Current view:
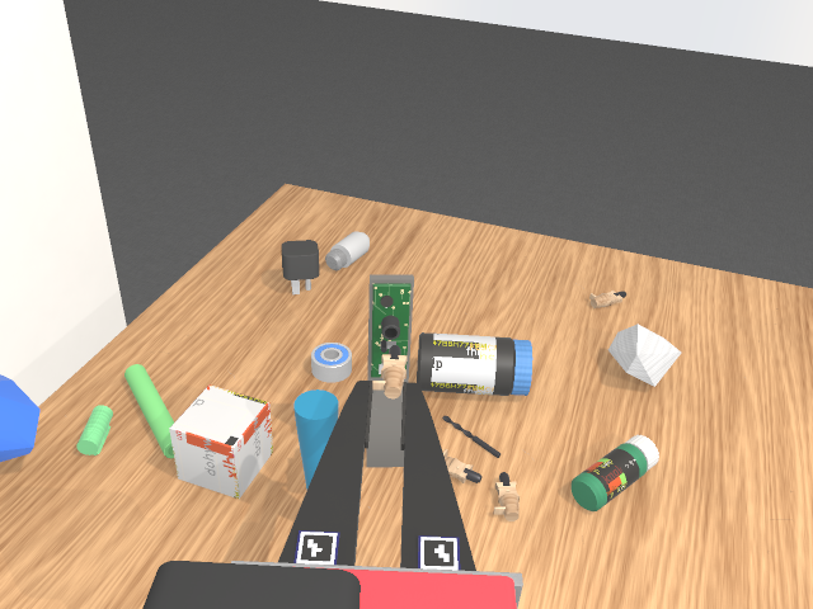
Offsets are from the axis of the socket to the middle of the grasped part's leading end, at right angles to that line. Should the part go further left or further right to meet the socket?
left
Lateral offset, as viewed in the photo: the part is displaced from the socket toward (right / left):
Right
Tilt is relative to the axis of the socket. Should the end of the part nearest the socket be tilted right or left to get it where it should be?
left
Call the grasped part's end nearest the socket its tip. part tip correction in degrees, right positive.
-5
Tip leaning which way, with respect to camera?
Toward the camera.
